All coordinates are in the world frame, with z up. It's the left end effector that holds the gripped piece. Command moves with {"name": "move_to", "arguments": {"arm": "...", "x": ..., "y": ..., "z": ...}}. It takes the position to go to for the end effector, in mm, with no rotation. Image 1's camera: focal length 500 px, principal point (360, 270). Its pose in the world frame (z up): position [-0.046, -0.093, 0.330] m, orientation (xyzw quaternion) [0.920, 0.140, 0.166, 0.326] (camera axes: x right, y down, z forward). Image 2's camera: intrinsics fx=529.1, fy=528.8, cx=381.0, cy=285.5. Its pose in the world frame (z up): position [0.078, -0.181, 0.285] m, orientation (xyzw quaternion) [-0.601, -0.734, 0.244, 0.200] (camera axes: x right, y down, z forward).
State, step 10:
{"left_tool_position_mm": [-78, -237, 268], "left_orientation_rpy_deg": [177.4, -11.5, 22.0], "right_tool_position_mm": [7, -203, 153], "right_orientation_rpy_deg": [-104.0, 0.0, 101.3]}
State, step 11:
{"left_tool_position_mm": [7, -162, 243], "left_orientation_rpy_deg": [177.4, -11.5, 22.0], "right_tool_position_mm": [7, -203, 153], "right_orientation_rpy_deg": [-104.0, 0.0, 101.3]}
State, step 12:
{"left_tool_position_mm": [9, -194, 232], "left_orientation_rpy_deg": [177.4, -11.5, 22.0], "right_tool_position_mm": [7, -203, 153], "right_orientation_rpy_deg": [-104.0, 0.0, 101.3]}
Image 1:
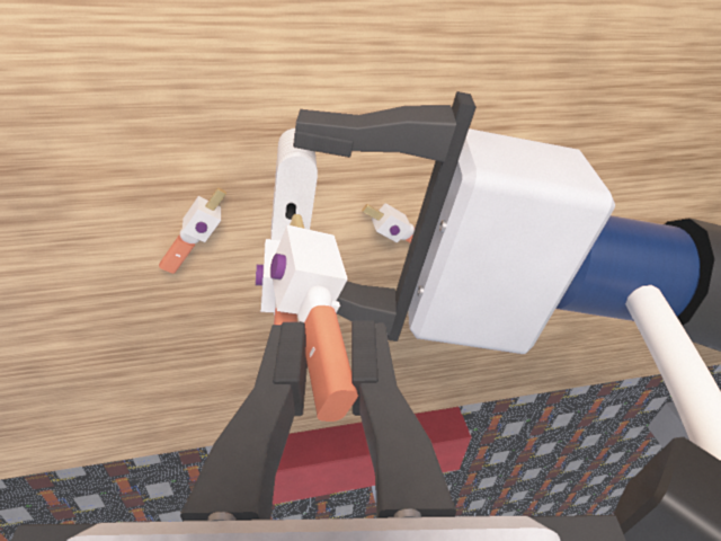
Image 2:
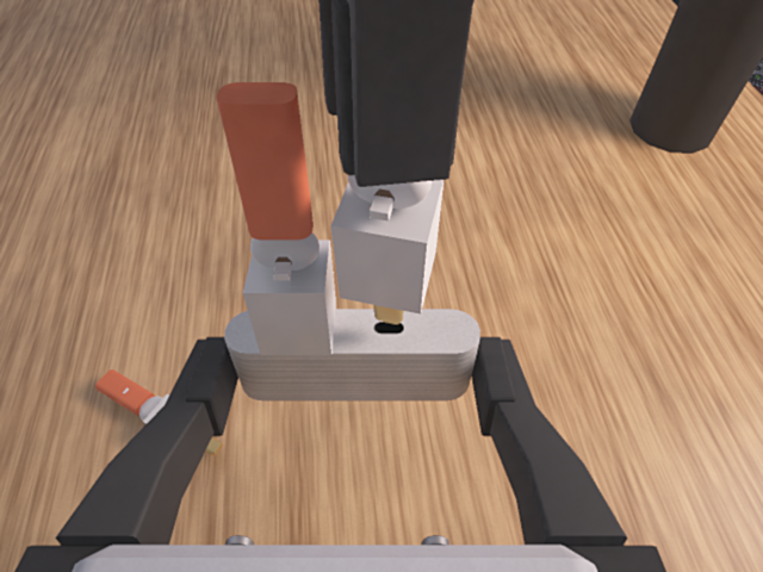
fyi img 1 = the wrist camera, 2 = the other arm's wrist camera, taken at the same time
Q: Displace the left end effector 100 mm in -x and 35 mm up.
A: {"name": "move_to", "arguments": {"arm": "left", "x": -91, "y": -194, "z": 267}}

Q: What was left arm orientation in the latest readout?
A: [177.4, -11.5, 22.0]

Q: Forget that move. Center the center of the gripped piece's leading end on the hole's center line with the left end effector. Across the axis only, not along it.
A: {"name": "move_to", "arguments": {"arm": "left", "x": 7, "y": -194, "z": 232}}
